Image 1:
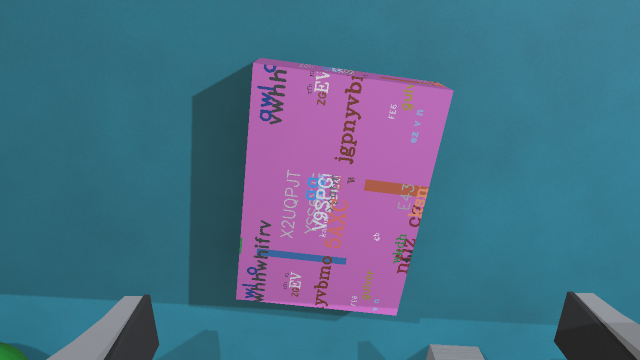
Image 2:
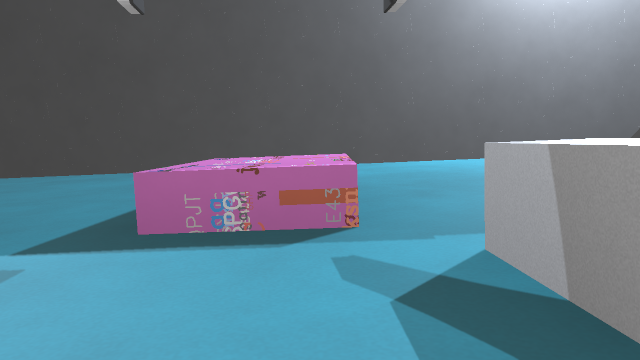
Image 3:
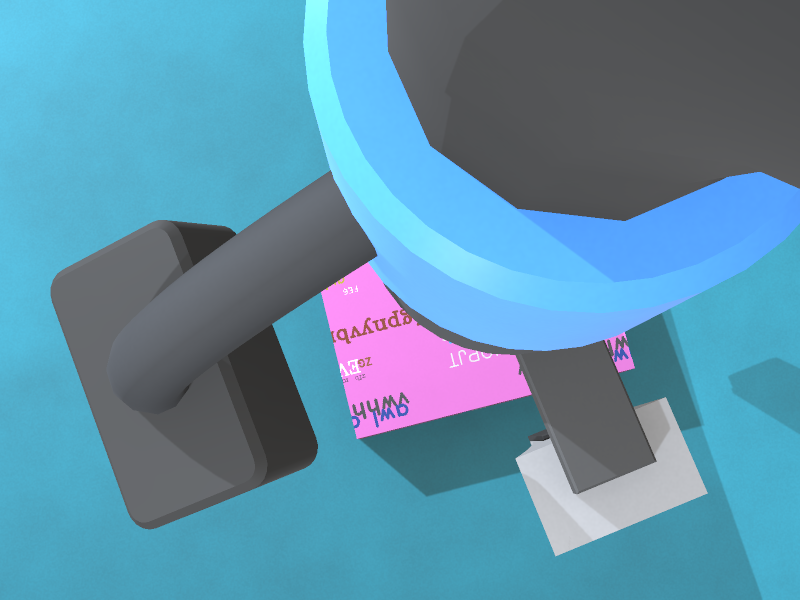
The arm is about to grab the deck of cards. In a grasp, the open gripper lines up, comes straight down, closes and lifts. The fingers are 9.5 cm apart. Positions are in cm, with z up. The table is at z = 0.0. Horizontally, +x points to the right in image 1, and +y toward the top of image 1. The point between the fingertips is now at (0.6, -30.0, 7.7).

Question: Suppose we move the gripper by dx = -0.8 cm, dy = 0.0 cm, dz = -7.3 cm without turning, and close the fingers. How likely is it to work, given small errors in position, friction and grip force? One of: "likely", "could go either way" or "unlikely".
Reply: likely

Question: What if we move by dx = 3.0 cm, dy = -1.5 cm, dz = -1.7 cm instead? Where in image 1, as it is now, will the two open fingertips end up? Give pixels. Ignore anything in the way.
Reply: (291, 319) and (618, 317)

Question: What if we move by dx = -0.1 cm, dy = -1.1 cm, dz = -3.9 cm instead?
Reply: (201, 264) and (484, 263)

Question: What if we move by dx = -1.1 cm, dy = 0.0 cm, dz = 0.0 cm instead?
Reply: (109, 319) and (515, 316)

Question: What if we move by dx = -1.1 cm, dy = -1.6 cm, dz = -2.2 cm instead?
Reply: (153, 311) and (471, 309)
